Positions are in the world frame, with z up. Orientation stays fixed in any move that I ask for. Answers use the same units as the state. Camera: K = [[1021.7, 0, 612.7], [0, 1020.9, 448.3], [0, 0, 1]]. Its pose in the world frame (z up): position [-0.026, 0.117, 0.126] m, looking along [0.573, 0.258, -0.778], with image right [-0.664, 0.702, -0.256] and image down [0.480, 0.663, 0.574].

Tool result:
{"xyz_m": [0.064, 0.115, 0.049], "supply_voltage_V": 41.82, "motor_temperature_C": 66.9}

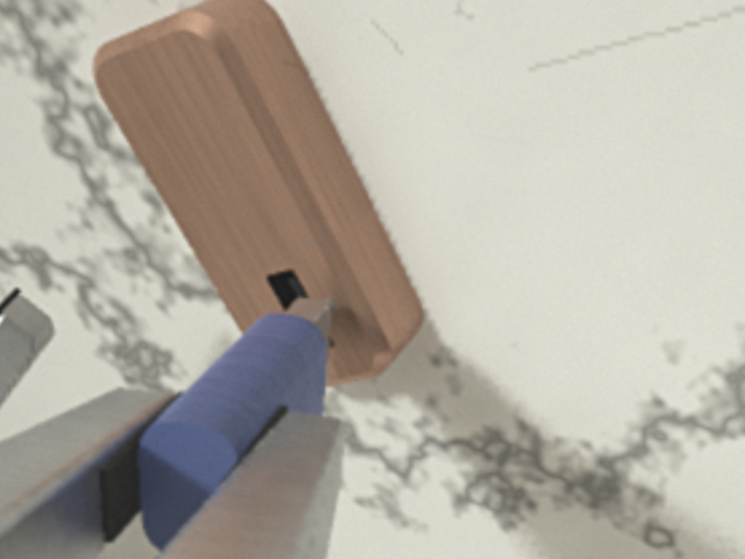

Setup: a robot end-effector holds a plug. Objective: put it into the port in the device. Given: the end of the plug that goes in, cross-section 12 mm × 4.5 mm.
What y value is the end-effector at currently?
0.115

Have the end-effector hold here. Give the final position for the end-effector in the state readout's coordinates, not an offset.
[0.064, 0.115, 0.049]
